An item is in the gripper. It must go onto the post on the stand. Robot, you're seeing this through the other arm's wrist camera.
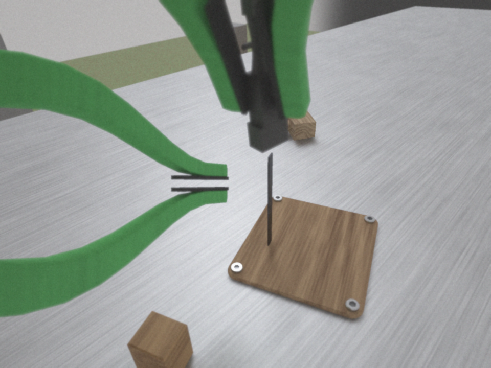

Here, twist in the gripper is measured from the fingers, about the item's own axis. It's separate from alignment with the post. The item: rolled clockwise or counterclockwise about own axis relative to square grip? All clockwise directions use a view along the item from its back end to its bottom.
Clockwise

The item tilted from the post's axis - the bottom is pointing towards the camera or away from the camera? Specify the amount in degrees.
Away, 1.9°

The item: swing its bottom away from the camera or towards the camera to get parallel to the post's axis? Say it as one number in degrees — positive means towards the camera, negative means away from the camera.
1.9

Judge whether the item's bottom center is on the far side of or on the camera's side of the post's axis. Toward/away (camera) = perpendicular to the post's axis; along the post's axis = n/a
Camera's side

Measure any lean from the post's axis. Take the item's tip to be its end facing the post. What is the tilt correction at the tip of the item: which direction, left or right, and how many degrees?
Left, 4.0°

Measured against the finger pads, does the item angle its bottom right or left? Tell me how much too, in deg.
Right, 1.6°

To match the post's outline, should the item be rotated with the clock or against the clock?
against

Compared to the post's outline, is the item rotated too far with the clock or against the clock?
with
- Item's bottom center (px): [269, 143]
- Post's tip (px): [270, 154]
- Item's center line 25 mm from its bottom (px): [262, 60]
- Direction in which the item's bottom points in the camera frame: [0.11, 0.81, 0.58]
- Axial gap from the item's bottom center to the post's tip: 32.7 mm
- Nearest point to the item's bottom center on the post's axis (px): [270, 88]
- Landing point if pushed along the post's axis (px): [268, 224]
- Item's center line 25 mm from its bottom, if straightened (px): [269, 59]
